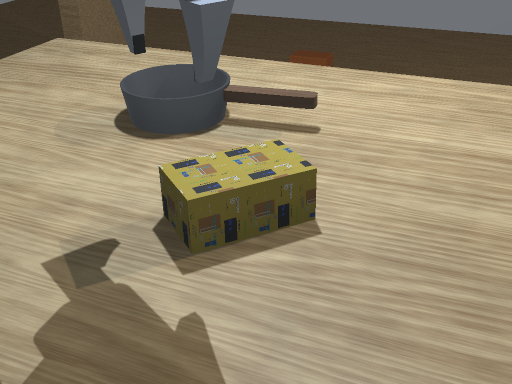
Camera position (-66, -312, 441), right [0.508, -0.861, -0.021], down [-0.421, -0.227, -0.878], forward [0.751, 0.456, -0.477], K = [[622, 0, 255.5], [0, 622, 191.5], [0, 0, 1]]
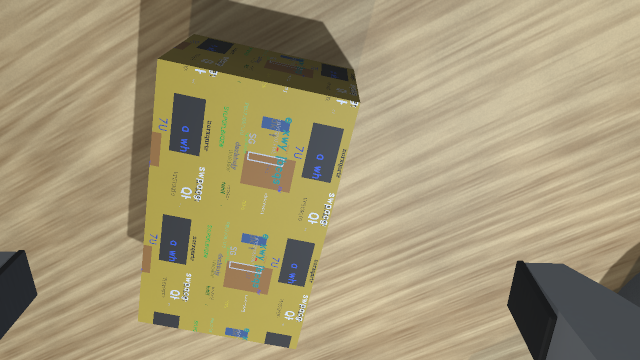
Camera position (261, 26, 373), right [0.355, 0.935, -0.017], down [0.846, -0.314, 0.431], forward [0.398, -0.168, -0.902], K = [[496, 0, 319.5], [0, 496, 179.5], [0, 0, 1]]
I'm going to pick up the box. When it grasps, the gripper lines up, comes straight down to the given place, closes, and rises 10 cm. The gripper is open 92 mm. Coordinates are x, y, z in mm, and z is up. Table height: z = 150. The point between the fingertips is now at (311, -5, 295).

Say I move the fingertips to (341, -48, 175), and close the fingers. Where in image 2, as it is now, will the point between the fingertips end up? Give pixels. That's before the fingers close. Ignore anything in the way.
(239, 192)

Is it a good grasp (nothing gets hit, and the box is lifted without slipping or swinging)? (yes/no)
yes
